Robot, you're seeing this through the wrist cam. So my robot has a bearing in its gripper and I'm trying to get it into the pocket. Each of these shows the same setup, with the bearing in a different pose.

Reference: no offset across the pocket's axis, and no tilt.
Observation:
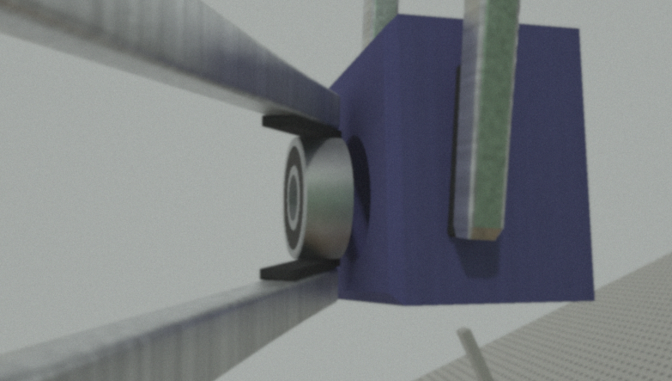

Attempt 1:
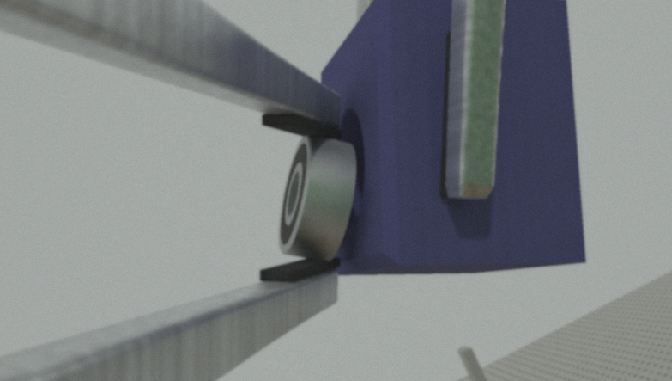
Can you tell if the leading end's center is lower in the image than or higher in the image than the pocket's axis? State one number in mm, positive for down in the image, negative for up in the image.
5.9
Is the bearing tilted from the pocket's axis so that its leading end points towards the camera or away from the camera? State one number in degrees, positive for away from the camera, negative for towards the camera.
-1
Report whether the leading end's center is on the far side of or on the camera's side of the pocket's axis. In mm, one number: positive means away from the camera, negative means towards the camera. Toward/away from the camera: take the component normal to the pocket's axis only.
-2.6
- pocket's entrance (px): (347, 170)
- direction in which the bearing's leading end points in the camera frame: [0.95, 0.19, 0.24]

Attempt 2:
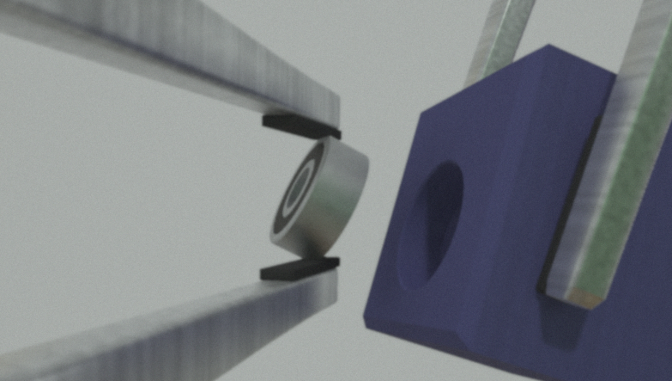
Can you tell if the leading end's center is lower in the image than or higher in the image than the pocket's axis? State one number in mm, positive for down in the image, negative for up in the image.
2.5
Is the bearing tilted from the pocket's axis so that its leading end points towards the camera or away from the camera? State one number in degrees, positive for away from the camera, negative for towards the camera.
0
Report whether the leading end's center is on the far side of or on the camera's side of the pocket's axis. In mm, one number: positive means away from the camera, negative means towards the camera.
13.6
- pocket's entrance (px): (427, 224)
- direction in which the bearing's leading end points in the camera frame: [0.86, 0.45, 0.24]
